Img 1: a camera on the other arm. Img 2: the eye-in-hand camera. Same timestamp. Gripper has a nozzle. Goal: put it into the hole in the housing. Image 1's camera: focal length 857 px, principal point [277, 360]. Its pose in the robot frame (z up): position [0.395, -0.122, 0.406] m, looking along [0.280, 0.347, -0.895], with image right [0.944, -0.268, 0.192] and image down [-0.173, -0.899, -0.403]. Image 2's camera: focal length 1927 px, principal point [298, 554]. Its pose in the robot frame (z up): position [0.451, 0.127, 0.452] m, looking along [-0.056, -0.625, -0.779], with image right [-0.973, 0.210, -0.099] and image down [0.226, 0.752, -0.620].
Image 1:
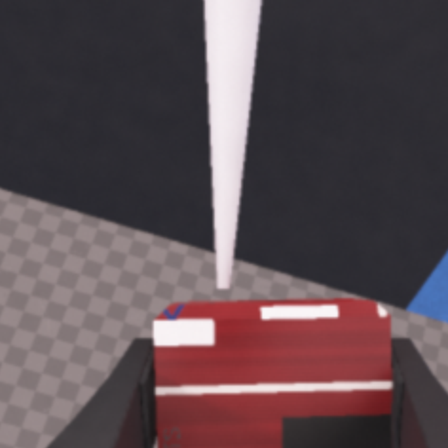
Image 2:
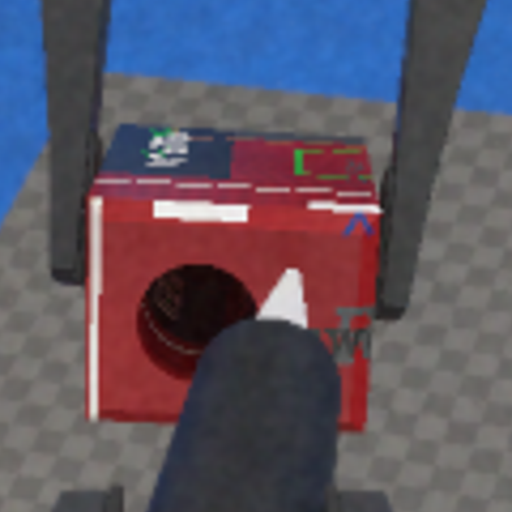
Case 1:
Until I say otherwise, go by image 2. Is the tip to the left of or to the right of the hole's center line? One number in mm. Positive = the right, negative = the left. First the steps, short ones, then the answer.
Tip at [292, 275], hole at [198, 324]
Gap along the axis ≈ 2.5 mm
Pushed straight in, it lands at [292, 270]
Its miss has a component of 90.6 px to the right
Scale that way ≈ 7.56 px/mm
Offset = 90.6 / 7.56 = 12.0 mm
Final answer: 12.0

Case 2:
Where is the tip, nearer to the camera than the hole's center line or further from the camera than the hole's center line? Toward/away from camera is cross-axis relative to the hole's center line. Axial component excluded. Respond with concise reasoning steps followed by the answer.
Image 2: tip at [292, 275], hole at [198, 324]
Image 1: tip at [223, 288], hole at [291, 300]
Let g be the gap along the axis, d the offset away from image 2's camera, and s the offset to the right in image 2
s ≈ 12.0 mm
In image 2 it looks -8.0 mm out along the axis: 0.28 g + 0.96 d - 0.08 s = -8.0
In image 1 it looks 2.3 mm out along the axis: 1.0 g + 0.02 d = 2.3
Solving: g = 2.5 mm, d = -8.1 mm
Final answer: Nearer

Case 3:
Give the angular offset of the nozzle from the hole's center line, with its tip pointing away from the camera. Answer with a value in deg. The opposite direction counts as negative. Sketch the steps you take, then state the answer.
If it were straight, the nozzle would be seen about 14° from end-on
It's seen about 13° from end-on
Its tail end leans 14 - 13 = 1° nearer to the camera, so its tip points further from the camera
Final answer: 1

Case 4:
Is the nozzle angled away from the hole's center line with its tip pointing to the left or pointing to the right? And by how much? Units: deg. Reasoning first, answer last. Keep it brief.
Tip at [292, 275]
50 mm back along its center line: [269, 381]
If it were straight, that would be at [295, 393]
The difference has a component of 26.5 px to the left
At about 9.39 px/mm, that's 26.5 / 9.39 = 2.8 mm
Its tail end leans asin(2.8 / 50) = 3° that way, so its tip points to the right
Final answer: 3° right
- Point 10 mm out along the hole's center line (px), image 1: [290, 244]
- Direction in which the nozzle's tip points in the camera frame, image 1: [-0.04, 0.99, 0.11]
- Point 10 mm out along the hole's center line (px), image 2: [195, 345]
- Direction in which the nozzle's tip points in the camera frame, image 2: [0.05, -0.36, 0.93]
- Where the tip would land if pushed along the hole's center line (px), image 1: [223, 303]

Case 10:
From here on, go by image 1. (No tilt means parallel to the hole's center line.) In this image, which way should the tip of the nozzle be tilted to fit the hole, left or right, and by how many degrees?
Right, 3 degrees

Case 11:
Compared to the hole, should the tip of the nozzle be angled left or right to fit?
Right.
